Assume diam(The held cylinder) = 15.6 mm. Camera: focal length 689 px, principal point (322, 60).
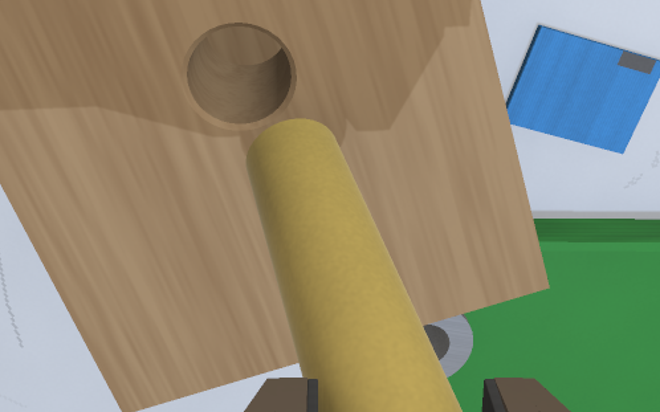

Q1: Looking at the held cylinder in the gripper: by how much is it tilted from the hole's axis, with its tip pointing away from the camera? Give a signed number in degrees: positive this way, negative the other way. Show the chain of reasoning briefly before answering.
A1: Tip at (291, 154)
30 mm back along its center line: (342, 295)
If it were straight, that would be at (296, 261)
The difference has a component of 39.6 px further from the camera
At about 6.61 px/mm, that's 39.6 / 6.61 = 6.0 mm
Its rear end leans asin(6.0 / 30) = 12° that way, so its tip points nearer to the camera
Answer: -12

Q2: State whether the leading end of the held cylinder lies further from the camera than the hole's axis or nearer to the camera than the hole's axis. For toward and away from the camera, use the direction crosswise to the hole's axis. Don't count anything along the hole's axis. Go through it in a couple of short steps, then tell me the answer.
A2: Tip at (291, 154), hole at (239, 78)
Gap along the axis ≈ 4.1 mm
Pushed straight in, it lands at (290, 143)
Its miss has a component of 63.9 px further from the camera
Scale that way ≈ 5.46 px/mm
Offset = 63.9 / 5.46 = 11.7 mm
Answer: further

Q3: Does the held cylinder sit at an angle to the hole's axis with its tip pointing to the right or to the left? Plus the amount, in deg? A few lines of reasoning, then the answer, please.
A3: Tip at (291, 154)
30 mm back along its center line: (342, 295)
If it were straight, that would be at (296, 261)
The difference has a component of 49.9 px to the right
At about 7.76 px/mm, that's 49.9 / 7.76 = 6.4 mm
Its rear end leans asin(6.4 / 30) = 12° that way, so its tip points to the left
Answer: left, 12 degrees

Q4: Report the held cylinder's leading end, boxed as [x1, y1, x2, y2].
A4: [250, 119, 331, 186]

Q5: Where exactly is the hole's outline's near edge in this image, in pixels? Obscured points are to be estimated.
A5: (240, 27)

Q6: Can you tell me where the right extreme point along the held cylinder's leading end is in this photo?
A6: (331, 149)

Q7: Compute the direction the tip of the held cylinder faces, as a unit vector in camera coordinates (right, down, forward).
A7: [-0.26, -0.50, 0.82]

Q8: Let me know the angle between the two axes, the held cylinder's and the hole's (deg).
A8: 17 degrees
